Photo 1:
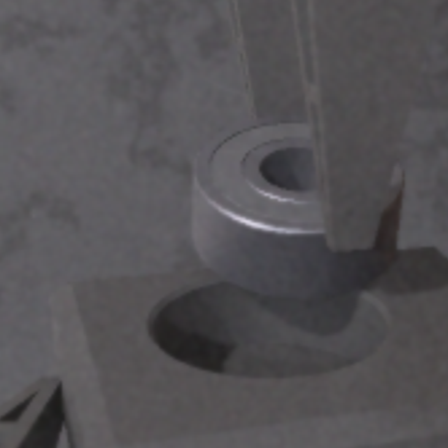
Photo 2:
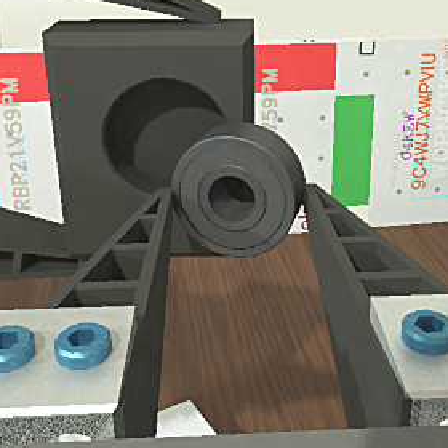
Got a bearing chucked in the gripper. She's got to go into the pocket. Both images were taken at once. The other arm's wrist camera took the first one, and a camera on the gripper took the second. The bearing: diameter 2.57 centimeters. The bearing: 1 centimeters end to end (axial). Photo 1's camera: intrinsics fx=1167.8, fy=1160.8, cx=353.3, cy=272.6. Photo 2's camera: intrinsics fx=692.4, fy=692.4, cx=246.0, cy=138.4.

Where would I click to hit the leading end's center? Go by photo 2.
(245, 181)
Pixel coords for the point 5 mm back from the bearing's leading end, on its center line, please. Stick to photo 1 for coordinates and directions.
(297, 201)
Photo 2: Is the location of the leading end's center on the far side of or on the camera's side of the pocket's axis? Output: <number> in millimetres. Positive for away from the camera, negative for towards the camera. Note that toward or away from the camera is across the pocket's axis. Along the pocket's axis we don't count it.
4
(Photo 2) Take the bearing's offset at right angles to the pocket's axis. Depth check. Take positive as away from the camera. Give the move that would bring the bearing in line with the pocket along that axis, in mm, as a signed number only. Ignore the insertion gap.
-4
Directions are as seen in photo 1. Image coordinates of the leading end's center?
(295, 233)
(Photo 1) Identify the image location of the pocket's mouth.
(270, 319)
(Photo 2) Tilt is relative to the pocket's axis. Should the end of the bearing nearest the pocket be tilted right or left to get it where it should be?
left
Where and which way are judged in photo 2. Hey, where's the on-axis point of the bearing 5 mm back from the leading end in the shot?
(238, 189)
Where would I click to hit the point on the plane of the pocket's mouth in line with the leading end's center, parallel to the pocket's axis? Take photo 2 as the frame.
(245, 174)
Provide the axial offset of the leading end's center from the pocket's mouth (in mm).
3 mm
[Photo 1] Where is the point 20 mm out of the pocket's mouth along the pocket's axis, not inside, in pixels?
(271, 151)
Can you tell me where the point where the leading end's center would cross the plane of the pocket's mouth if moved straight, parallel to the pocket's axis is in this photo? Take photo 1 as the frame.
(295, 258)
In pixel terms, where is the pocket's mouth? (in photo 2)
(167, 141)
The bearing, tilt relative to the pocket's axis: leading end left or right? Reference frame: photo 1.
left
